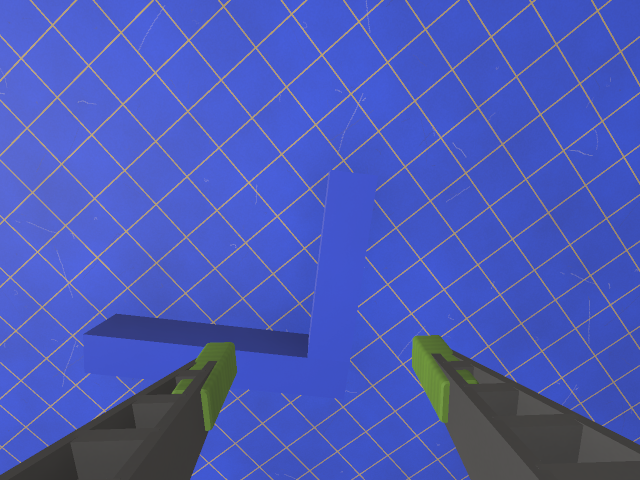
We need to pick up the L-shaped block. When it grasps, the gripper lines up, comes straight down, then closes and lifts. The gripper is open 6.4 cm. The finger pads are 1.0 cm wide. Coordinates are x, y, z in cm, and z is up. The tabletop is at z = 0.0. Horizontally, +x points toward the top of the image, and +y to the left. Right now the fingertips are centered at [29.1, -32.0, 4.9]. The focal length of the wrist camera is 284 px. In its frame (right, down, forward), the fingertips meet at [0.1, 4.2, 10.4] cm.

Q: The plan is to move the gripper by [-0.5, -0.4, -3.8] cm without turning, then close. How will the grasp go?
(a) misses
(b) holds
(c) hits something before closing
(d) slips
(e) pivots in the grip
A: b

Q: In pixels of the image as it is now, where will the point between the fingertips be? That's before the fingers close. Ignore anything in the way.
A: [331, 320]

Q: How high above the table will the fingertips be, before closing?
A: 1.2 cm

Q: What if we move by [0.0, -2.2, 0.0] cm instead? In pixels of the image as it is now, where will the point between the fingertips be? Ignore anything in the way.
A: [383, 354]

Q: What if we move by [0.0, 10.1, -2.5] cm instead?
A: [96, 322]
